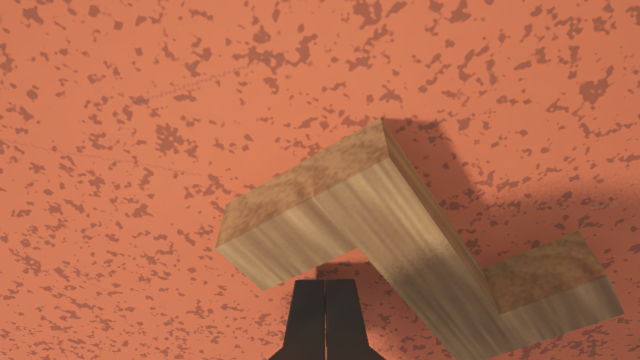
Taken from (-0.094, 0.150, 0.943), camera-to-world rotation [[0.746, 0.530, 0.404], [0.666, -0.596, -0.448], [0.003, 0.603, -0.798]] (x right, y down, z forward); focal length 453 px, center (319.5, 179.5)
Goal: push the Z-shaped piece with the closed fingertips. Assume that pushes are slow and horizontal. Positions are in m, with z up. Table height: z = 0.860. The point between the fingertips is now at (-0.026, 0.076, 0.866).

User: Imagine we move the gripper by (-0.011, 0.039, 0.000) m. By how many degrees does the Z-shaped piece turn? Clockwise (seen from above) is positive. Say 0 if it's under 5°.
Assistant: 29
